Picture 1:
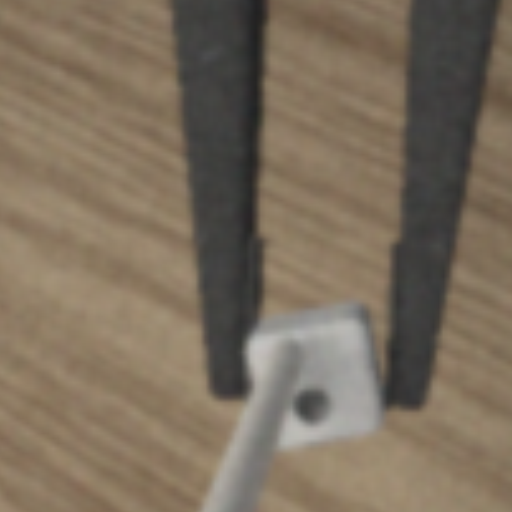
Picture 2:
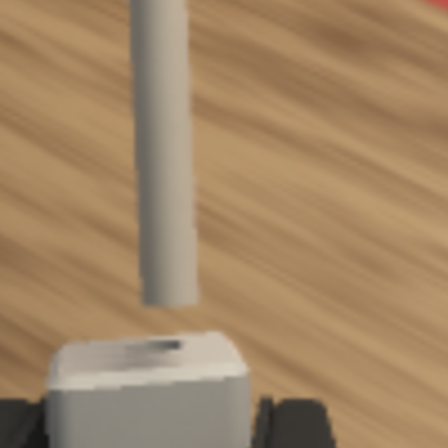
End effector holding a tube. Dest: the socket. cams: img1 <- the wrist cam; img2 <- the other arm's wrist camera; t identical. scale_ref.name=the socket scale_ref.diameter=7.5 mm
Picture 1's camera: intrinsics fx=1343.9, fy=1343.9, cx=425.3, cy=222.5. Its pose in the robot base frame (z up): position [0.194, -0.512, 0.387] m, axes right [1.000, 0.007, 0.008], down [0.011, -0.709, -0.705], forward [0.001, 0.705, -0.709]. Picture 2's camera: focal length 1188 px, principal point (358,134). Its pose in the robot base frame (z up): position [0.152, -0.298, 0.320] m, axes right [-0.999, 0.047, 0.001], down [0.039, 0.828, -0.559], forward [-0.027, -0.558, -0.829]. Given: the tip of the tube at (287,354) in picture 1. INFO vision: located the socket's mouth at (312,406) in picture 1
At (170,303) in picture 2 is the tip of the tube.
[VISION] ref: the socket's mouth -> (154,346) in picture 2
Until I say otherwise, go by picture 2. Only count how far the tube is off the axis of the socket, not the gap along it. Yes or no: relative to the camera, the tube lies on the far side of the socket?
No
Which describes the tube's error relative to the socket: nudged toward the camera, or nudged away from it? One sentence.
It's nudged toward the camera.
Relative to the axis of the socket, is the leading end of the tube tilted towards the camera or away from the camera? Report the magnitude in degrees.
0°
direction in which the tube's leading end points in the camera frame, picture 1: [0.00, -0.18, 0.98]
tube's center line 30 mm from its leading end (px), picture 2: (159,38)
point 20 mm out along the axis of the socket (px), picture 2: (147,184)
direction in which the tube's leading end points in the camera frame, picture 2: [0.04, 1.00, 0.02]
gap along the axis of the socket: 7 mm
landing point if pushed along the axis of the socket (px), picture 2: (172,365)
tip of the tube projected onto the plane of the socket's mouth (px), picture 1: (291,344)
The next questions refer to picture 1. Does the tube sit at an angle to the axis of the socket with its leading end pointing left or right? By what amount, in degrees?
0°
